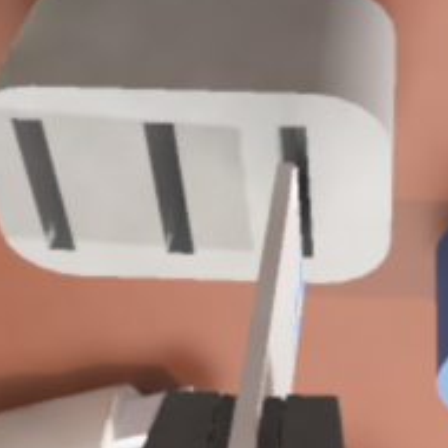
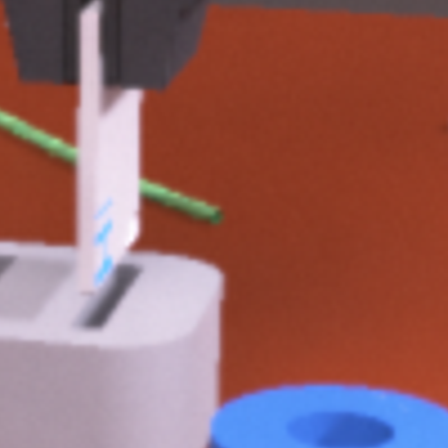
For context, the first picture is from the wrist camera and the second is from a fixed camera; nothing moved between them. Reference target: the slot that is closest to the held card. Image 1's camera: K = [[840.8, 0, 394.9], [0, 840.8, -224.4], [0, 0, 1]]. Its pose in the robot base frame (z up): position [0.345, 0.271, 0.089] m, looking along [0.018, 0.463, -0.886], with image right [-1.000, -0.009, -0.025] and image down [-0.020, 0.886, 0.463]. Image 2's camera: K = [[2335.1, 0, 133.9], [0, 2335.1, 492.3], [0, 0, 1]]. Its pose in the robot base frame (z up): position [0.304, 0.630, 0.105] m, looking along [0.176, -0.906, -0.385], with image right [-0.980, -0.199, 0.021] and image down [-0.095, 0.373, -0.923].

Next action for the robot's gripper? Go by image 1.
It's lined up and straight, so guide it straight in.
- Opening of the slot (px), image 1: (295, 195)
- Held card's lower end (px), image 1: (291, 226)
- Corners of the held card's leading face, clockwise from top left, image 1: (277, 161), (295, 162), (303, 284), (287, 284)
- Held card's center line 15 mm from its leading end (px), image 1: (272, 356)
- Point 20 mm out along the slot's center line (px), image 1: (271, 364)
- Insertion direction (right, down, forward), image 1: [0.03, -0.46, 0.89]
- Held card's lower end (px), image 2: (108, 262)
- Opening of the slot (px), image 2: (108, 295)
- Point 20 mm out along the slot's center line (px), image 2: (111, 131)
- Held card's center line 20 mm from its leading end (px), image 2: (111, 96)
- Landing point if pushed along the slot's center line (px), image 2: (108, 296)
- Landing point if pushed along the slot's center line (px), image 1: (295, 196)
